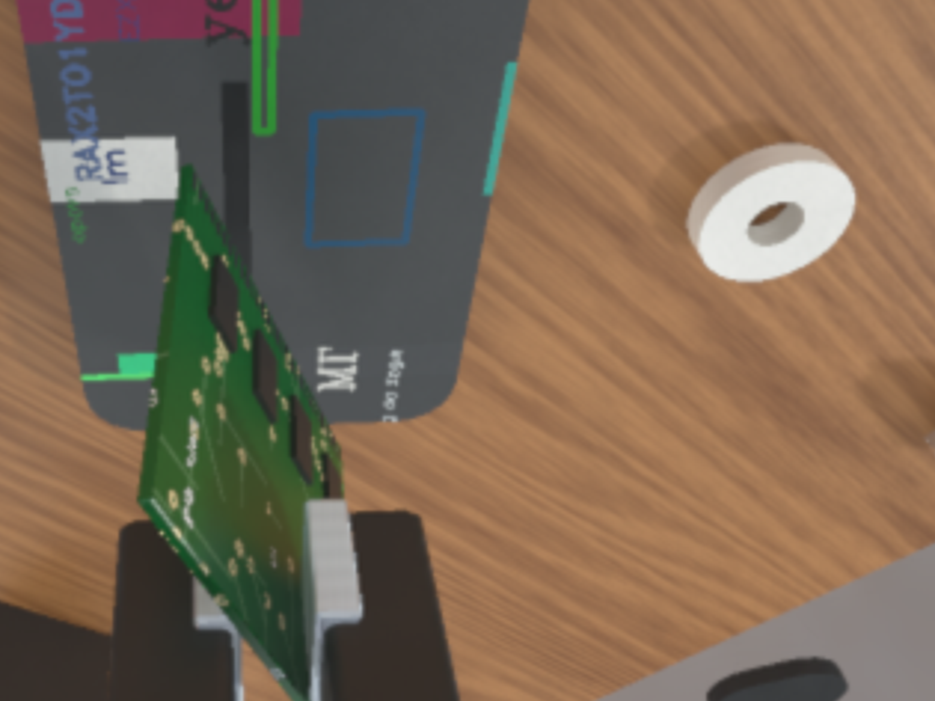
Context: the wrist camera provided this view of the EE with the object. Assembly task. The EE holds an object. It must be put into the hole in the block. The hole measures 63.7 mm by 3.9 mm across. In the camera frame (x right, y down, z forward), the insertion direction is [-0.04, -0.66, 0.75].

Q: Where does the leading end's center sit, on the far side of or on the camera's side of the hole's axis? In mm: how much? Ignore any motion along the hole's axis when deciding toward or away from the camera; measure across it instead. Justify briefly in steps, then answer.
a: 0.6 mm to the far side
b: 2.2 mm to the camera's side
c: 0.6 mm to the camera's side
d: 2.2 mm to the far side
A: Leading end at [270, 324], hole at [238, 262]
Gap along the axis ≈ 12.6 mm
Pushed straight in, it lands at [266, 271]
Its miss has a component of 10.6 px away from the camera
Scale that way ≈ 4.86 px/mm
Offset = 10.6 / 4.86 = 2.2 mm
Answer: d

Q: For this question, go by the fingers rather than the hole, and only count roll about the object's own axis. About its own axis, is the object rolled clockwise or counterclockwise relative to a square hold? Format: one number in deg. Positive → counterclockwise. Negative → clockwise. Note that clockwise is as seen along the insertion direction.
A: 22

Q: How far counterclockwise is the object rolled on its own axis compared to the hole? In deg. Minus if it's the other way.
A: 22

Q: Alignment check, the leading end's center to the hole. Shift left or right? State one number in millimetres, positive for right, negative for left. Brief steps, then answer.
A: Leading end at [270, 324], hole at [238, 262]
Gap along the axis ≈ 12.6 mm
Pushed straight in, it lands at [266, 271]
Its miss has a component of 27.2 px right
Scale that way ≈ 6.27 px/mm
Offset = 27.2 / 6.27 = 4.3 mm
Answer: -4.3

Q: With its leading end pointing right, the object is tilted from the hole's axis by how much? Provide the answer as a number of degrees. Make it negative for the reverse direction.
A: 4

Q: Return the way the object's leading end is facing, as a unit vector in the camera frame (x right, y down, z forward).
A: [0.02, -0.66, 0.75]

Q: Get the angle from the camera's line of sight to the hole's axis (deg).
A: 39 degrees

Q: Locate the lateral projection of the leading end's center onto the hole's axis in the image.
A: [241, 316]
